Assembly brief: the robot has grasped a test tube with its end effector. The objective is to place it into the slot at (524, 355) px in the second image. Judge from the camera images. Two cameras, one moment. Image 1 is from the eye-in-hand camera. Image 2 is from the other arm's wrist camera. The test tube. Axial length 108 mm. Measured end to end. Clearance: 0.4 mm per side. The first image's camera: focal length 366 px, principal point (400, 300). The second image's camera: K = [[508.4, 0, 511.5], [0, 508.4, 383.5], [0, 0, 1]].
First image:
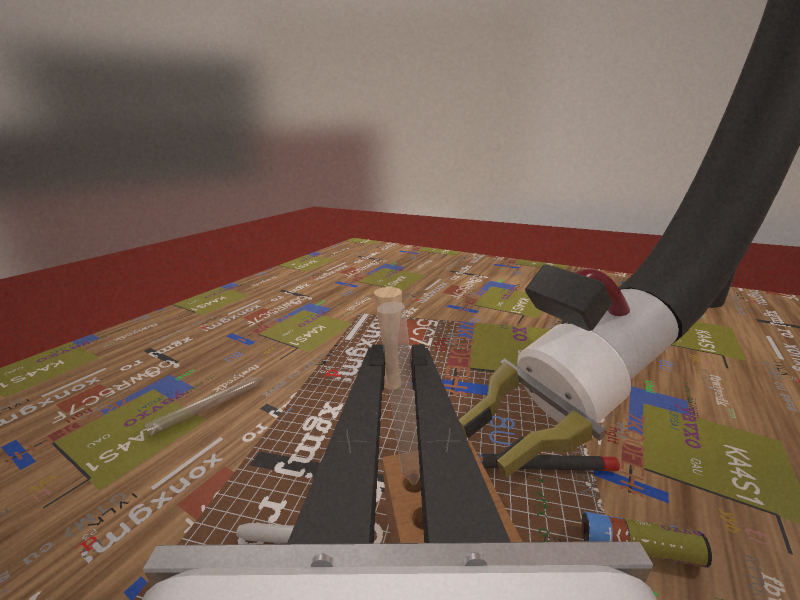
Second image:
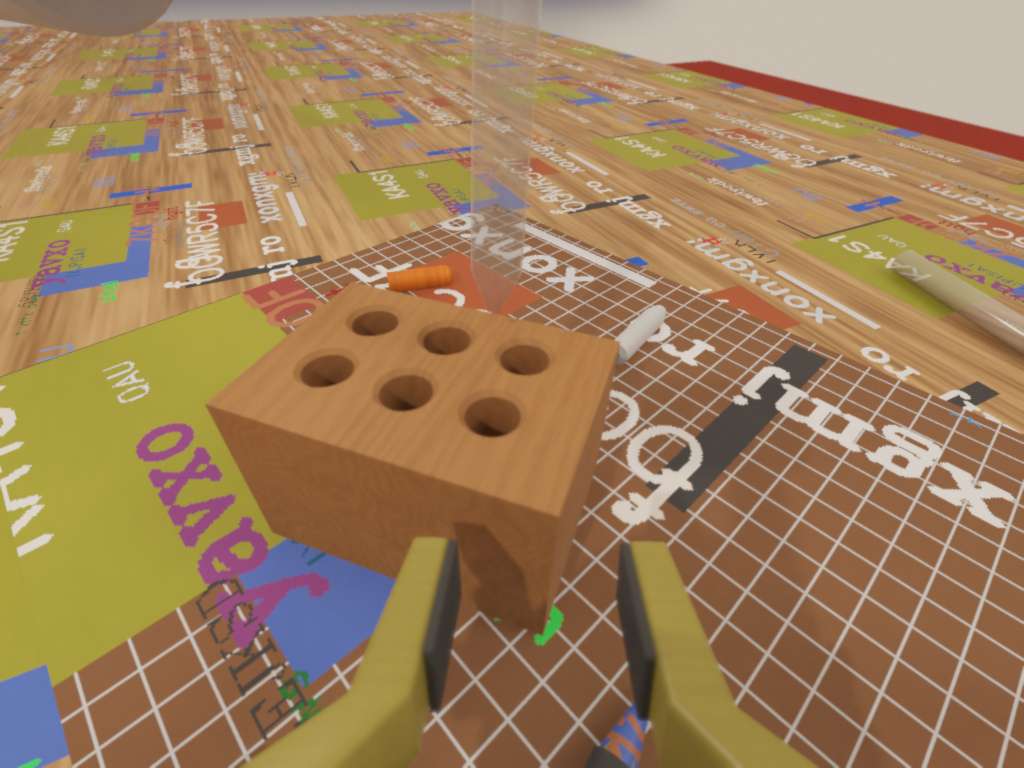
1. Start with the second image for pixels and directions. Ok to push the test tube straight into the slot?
No. Tilt the test tube's rear end 2° left and 4° toward the camera, pivoting on its tip. Shift the test tube 8.0 mm right and 5.2 mm toward the camera. Then slide it straight in.
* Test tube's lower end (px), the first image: (414, 482)
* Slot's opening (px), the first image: (414, 481)
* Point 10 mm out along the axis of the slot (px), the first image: (413, 468)
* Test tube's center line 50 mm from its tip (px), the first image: (404, 412)
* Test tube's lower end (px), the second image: (494, 310)
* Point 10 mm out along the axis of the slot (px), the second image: (526, 323)
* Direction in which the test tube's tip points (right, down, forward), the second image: [-0.06, 0.79, 0.61]
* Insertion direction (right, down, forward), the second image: [-0.02, 0.75, 0.66]
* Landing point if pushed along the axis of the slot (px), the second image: (494, 343)
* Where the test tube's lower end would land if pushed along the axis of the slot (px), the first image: (414, 495)
